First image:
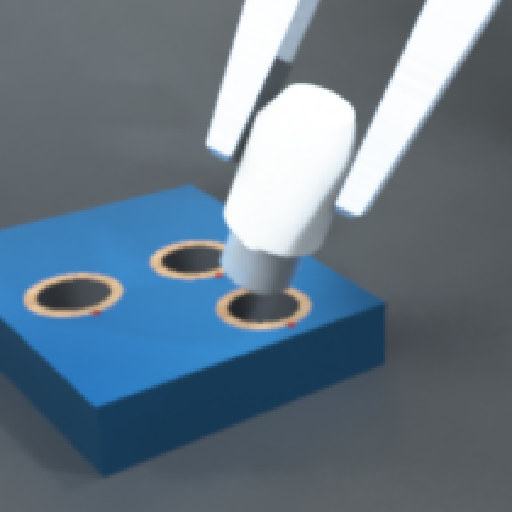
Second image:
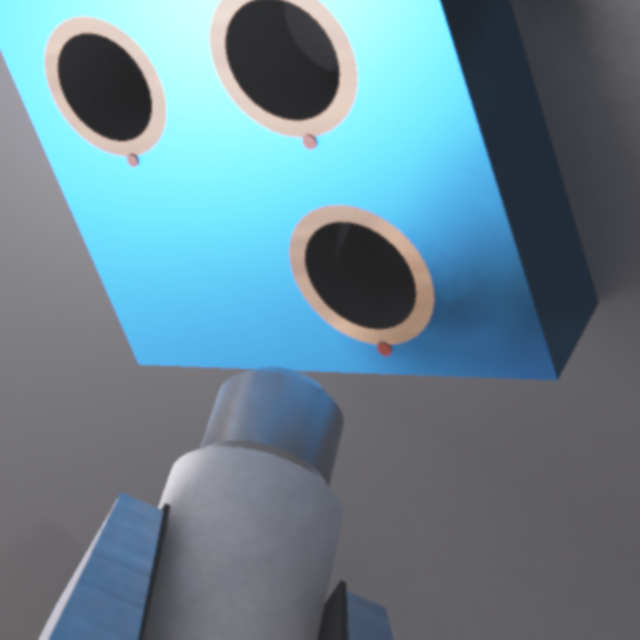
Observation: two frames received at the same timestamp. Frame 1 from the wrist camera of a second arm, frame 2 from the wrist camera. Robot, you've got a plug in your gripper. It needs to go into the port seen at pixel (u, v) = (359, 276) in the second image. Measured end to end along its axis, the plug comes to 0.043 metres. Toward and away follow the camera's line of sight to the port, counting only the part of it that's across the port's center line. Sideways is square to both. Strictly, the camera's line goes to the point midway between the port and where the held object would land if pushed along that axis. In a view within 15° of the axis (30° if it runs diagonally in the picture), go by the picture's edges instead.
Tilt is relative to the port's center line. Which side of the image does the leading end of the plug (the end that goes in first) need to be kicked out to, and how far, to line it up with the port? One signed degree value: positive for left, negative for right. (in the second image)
-21°
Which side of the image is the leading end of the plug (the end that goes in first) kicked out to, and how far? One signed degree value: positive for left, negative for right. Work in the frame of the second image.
21°
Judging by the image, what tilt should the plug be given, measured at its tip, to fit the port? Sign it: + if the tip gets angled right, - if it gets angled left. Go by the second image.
21°
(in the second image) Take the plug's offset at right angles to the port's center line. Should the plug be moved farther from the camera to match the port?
No
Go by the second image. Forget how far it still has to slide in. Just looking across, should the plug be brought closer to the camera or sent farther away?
closer
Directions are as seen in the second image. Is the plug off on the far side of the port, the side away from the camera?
Yes
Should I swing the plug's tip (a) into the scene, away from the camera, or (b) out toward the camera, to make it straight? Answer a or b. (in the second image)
a
